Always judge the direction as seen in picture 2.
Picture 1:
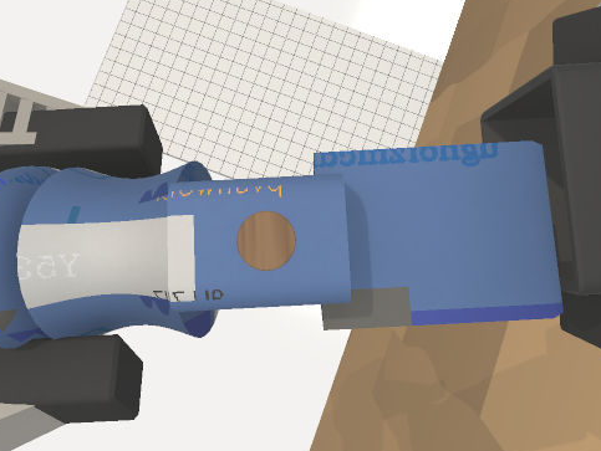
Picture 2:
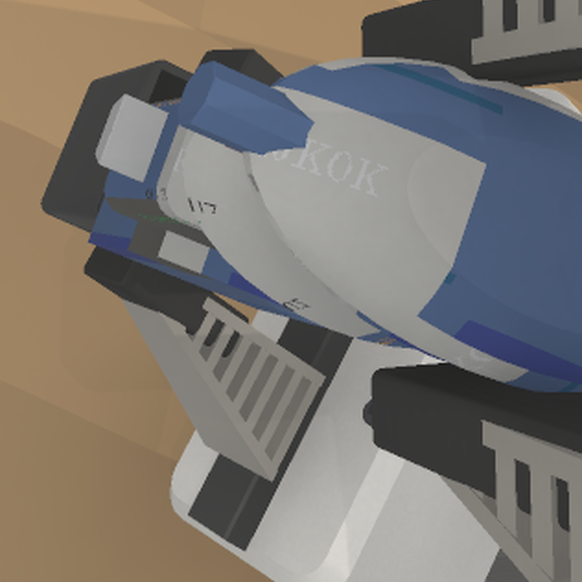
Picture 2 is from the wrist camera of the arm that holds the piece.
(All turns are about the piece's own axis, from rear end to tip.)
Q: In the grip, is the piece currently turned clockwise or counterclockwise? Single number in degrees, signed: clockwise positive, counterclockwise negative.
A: +23
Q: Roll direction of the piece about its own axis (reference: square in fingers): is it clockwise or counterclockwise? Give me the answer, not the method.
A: Clockwise
